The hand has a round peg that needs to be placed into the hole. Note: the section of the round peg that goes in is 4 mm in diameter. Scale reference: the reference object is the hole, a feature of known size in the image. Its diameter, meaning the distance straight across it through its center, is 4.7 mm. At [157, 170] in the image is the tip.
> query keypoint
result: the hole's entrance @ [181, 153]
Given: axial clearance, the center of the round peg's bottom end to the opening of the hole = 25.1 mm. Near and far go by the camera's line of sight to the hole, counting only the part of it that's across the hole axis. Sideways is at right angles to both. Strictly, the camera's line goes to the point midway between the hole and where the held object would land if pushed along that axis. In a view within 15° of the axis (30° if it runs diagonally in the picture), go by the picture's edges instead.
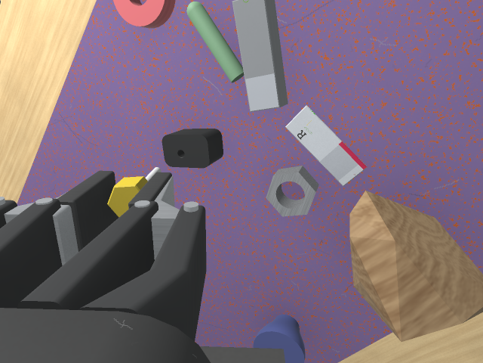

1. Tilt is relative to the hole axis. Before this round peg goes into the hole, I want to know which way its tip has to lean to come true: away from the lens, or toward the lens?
Toward the lens

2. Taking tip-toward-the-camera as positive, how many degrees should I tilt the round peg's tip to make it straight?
17 degrees

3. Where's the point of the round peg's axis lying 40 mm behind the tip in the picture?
[131, 199]

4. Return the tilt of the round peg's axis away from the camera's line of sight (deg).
23°

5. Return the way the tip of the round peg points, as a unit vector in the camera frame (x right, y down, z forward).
[0.02, -0.33, 0.94]

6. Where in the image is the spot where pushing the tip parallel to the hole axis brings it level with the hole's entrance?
[181, 158]

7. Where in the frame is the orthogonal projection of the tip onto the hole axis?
[156, 165]

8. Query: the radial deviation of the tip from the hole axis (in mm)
3.1 mm
